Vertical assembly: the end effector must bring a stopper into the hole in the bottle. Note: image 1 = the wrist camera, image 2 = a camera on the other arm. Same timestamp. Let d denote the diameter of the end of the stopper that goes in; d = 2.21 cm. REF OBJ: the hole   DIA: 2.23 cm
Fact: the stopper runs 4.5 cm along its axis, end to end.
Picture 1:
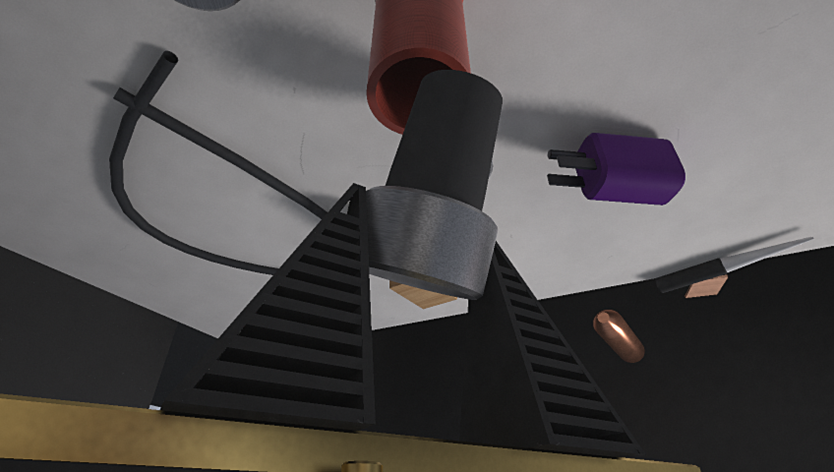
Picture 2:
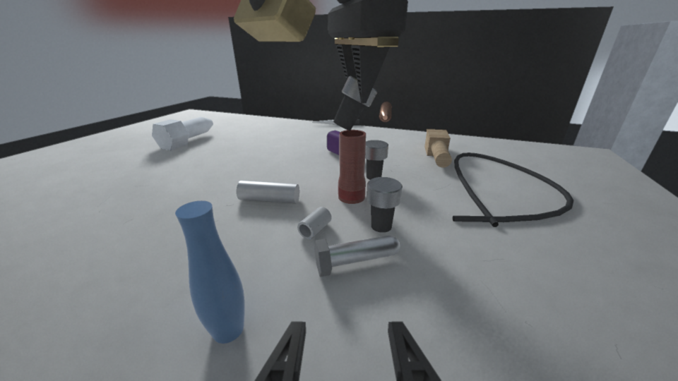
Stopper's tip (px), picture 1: [461, 95]
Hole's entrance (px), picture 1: [419, 97]
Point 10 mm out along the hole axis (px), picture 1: [419, 123]
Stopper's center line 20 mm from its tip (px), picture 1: [439, 174]
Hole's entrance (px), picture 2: [352, 133]
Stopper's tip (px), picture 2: [341, 126]
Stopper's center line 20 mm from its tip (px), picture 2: [351, 107]
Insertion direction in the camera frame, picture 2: [0.00, 0.89, 0.46]
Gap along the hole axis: 6.7 mm
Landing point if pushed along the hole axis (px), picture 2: [341, 132]
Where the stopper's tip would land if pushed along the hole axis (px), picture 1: [459, 77]

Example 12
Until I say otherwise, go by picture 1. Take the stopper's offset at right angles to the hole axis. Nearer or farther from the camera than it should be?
nearer

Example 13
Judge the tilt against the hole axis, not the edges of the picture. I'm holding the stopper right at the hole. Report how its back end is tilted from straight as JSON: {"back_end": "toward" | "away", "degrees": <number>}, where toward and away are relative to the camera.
{"back_end": "away", "degrees": 23}

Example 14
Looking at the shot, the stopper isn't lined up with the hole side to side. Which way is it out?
Right

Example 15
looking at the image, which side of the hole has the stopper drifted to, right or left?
right

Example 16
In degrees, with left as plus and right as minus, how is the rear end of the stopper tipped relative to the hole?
+17°

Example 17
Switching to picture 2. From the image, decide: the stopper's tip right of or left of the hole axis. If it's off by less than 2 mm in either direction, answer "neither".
Left

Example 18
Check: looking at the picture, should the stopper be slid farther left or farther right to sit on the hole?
Farther right
